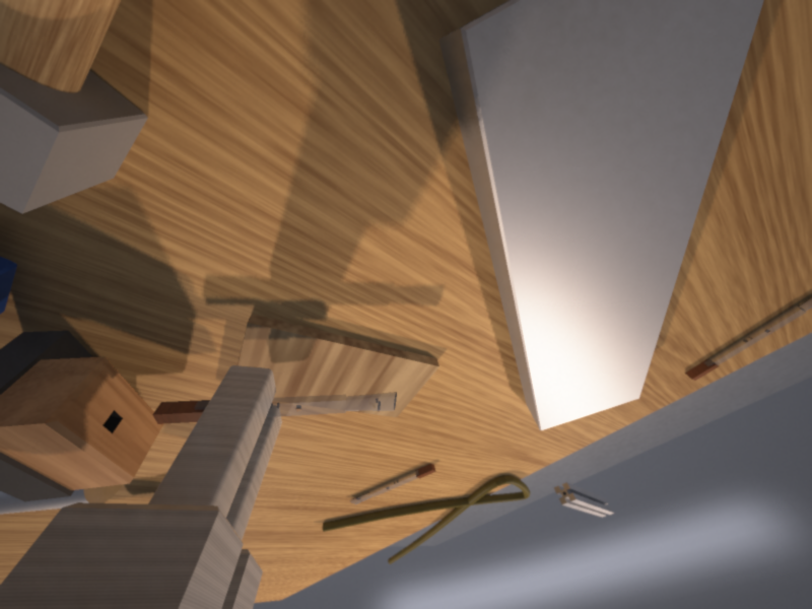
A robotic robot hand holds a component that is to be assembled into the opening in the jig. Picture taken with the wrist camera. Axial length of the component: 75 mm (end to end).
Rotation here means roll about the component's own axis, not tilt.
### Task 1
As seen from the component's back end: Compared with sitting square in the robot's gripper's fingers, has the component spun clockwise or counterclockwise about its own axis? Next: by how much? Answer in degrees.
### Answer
Clockwise, 6°
